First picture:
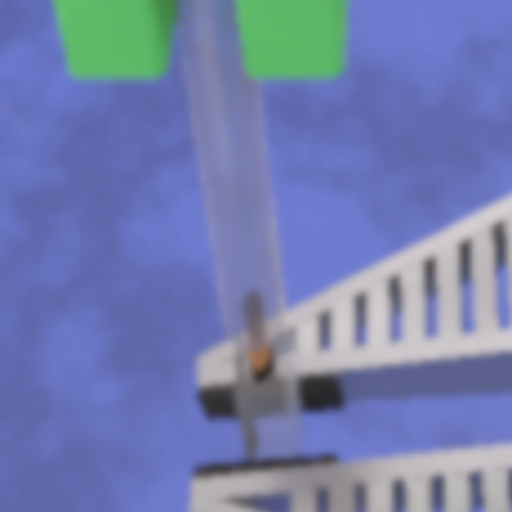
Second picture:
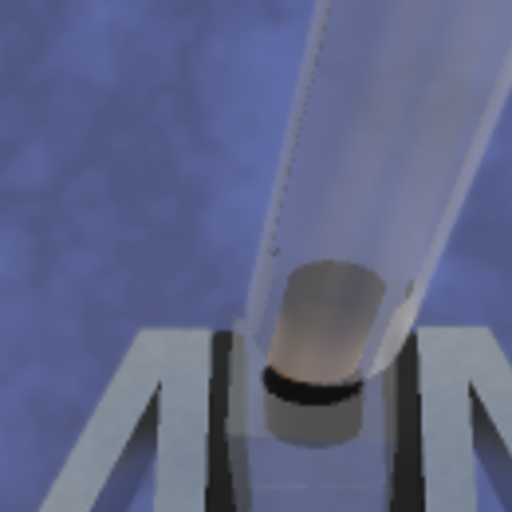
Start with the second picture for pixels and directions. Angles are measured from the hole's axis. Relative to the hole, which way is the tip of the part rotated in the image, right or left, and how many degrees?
Left, 7 degrees

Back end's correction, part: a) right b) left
b

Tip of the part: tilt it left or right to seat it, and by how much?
Right by 7°
